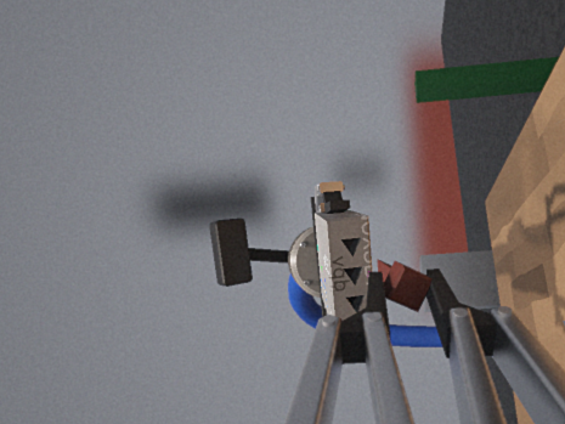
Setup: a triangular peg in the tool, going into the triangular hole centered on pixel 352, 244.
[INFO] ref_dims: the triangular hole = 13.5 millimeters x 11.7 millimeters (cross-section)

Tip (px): (383, 268)
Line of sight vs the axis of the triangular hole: 13°
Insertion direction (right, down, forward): [-0.24, -0.12, 0.96]
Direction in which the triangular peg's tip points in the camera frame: [-0.24, -0.12, 0.96]
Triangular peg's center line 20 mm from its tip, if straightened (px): (395, 277)
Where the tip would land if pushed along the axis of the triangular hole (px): (364, 254)
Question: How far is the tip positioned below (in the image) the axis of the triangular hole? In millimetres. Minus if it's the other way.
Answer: 6.1
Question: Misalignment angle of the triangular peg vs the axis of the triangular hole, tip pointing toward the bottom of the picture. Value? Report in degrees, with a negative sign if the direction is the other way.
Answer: 0
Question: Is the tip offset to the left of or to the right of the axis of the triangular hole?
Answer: Right
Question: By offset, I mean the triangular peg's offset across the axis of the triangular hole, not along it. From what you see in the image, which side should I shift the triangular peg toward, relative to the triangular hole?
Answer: The left
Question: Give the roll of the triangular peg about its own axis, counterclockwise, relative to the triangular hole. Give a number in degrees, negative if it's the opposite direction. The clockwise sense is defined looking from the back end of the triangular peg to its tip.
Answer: -30
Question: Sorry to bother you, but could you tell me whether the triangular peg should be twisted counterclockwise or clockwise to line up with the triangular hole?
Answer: Counterclockwise
